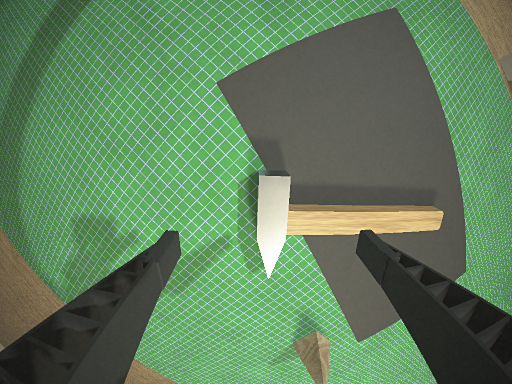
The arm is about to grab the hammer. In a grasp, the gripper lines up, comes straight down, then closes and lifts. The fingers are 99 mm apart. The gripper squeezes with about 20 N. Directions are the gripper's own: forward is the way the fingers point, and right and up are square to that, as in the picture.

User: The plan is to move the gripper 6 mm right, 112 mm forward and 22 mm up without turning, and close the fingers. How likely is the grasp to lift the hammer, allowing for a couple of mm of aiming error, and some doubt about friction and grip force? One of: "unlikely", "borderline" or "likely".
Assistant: borderline

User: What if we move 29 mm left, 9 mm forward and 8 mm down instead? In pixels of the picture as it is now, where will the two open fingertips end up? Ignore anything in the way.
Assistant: (142, 244) and (304, 248)

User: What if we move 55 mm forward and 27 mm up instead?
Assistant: (198, 174) and (332, 175)

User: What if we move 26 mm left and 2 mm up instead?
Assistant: (137, 237) and (314, 240)

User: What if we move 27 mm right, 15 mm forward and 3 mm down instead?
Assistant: (230, 237) and (383, 233)

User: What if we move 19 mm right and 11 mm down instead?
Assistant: (216, 261) and (381, 255)

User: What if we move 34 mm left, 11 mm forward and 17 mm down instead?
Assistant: (139, 254) and (294, 259)
